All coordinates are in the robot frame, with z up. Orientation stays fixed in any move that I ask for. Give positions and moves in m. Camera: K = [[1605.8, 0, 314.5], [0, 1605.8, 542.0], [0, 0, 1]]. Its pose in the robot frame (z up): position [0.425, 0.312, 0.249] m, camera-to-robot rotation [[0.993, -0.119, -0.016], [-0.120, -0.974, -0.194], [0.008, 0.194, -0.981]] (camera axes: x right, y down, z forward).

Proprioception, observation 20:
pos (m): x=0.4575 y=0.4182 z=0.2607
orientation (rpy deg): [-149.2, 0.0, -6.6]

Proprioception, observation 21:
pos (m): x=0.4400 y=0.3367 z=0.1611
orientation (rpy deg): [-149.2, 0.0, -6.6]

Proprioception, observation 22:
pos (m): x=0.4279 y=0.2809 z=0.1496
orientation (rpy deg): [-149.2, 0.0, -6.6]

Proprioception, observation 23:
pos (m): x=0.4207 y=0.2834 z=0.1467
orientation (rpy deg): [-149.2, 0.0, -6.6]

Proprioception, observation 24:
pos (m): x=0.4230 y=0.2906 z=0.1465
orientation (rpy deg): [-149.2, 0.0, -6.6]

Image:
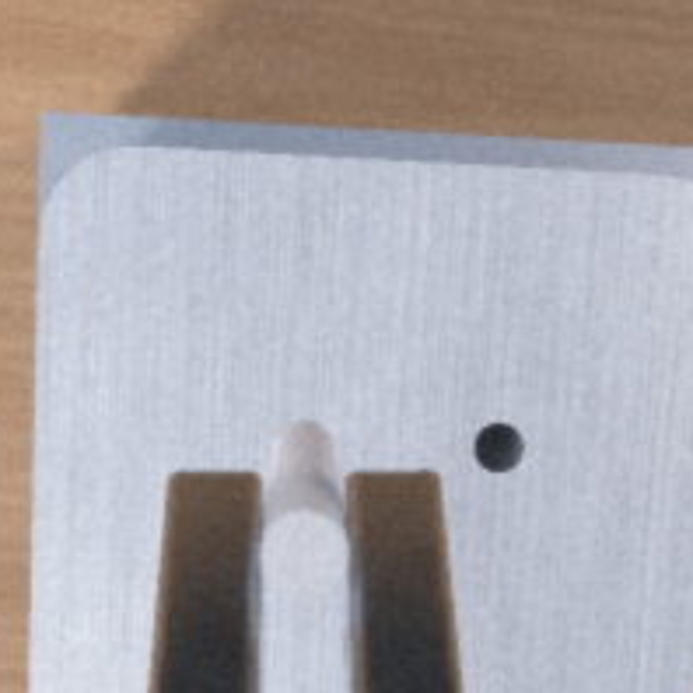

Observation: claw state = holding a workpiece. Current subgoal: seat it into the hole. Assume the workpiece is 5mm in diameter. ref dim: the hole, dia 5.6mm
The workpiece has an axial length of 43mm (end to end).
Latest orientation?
[-149.2, 0.0, -6.6]
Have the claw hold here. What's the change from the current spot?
x=0.0000 y=0.0000 z=0.0000
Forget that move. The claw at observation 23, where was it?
x=0.4207 y=0.2834 z=0.1467
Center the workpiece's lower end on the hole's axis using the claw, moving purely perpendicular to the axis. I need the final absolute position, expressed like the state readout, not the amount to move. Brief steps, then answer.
Now at x=0.4230 y=0.2906 z=0.1465
Move by x=0.0205 y=-0.0080 z=0.0000
x: 0.4230 + 0.0205 = 0.4435
y: 0.2906 - 0.0080 = 0.2826
z: 0.1465 + 0.0000 = 0.1465
=> x=0.4435 y=0.2826 z=0.1465
